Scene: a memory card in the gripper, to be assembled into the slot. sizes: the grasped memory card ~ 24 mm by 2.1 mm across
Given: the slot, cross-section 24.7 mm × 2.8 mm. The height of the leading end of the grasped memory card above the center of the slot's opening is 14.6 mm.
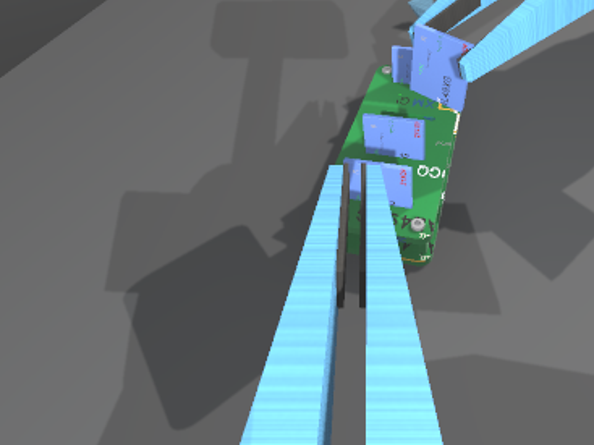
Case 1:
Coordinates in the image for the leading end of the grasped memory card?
(435, 99)
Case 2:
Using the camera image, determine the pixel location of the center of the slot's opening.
(407, 115)
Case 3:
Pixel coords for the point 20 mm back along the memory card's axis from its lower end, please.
(440, 60)
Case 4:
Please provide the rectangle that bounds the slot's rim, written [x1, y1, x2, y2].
[379, 110, 435, 120]
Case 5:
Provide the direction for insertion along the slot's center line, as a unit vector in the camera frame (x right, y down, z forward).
[0.08, 0.77, 0.63]
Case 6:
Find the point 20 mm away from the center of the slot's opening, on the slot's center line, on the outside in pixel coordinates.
(406, 78)
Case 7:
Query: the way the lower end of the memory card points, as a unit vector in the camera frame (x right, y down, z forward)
[0.00, 0.72, 0.69]
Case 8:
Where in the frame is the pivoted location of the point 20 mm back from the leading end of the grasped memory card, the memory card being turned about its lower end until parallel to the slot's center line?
(436, 58)
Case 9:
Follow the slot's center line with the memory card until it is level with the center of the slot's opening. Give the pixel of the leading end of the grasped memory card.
(435, 126)
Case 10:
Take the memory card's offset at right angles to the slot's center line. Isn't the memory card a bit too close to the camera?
Yes
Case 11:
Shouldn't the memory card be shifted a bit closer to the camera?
No
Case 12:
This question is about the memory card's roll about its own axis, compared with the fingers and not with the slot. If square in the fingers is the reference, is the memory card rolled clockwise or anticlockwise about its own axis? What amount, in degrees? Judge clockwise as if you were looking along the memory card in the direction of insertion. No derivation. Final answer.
18° anticlockwise
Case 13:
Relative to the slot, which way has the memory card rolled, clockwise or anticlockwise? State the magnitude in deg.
22° clockwise
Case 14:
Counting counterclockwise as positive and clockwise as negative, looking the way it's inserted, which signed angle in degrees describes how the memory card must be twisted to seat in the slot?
22°
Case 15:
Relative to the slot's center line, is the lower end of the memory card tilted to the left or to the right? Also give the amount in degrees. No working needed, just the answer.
4° left
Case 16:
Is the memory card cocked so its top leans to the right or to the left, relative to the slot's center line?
right
